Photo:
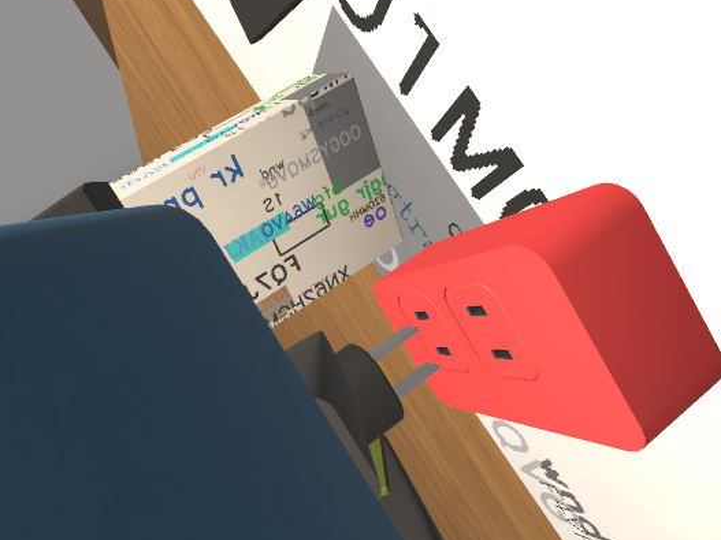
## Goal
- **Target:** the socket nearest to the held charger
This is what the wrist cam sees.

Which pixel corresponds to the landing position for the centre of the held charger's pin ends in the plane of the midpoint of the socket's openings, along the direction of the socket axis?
(441, 333)
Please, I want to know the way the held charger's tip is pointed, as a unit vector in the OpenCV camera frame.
[0.81, -0.55, 0.21]
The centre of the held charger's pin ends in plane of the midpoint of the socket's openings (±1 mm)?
No
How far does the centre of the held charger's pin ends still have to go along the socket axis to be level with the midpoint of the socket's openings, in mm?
6.7 mm
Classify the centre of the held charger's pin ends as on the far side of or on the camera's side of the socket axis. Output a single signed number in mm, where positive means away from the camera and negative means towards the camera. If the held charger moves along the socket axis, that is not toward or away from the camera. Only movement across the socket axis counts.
-5.1
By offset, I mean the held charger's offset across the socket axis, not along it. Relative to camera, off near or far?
Near
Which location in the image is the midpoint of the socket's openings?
(432, 333)
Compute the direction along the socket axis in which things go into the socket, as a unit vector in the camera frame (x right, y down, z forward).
[0.81, -0.54, 0.22]
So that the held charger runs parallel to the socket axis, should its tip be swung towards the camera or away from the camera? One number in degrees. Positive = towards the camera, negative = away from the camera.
0
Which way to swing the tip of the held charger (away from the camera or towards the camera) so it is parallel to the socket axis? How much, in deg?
0°
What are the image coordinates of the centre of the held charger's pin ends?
(423, 346)
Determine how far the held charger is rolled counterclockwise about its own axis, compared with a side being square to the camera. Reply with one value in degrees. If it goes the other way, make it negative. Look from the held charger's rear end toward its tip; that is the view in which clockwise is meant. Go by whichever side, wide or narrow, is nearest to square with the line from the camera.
-22
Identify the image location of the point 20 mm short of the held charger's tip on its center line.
(368, 386)
